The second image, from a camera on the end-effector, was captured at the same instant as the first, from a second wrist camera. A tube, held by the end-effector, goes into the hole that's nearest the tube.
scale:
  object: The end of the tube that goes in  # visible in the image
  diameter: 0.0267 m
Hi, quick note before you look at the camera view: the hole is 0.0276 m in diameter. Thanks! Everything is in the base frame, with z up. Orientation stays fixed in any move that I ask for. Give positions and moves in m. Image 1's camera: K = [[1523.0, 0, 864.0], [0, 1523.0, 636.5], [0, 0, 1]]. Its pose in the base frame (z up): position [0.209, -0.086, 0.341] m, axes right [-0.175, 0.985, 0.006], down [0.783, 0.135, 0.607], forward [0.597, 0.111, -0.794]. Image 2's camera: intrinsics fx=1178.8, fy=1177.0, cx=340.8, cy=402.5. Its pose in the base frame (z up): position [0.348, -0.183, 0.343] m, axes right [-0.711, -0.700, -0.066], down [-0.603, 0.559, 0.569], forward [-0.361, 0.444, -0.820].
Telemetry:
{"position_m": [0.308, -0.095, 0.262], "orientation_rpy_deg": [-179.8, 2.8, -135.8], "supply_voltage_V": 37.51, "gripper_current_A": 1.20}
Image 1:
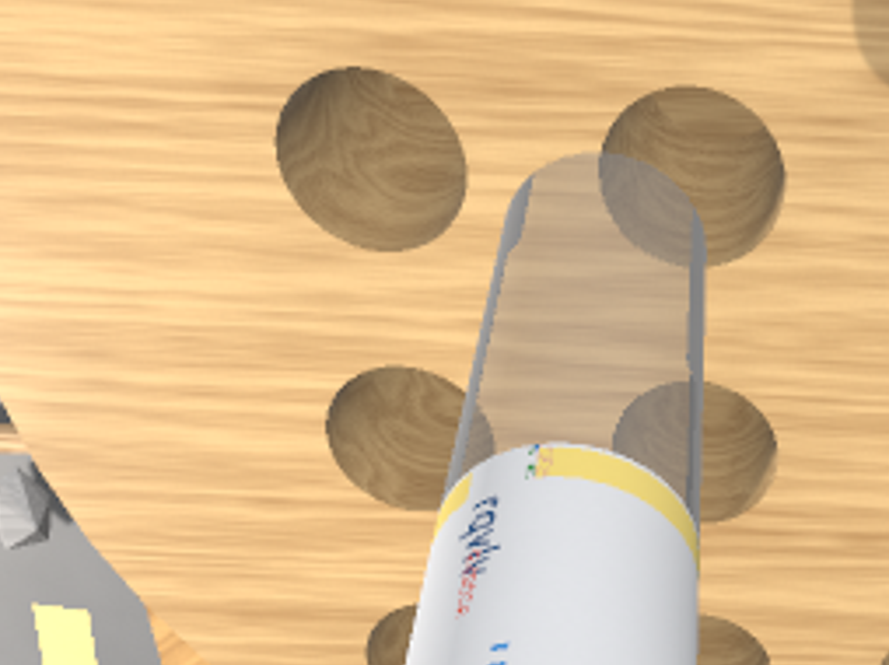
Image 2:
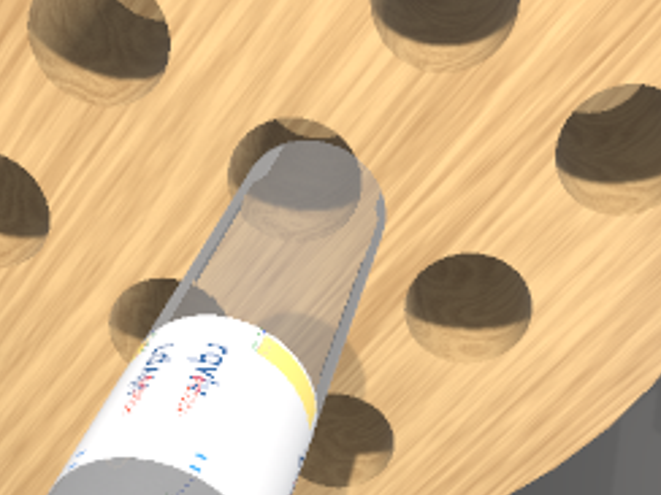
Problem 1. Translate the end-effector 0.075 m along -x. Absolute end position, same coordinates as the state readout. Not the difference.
[0.233, -0.095, 0.262]
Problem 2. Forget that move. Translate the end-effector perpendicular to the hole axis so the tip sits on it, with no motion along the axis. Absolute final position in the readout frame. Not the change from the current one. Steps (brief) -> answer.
Now at [0.308, -0.095, 0.262]
Move by [0.000, 0.009, 0.000]
x: 0.308 + 0.000 = 0.308
y: -0.095 + 0.009 = -0.086
z: 0.262 + 0.000 = 0.262
Final answer: [0.308, -0.086, 0.262]
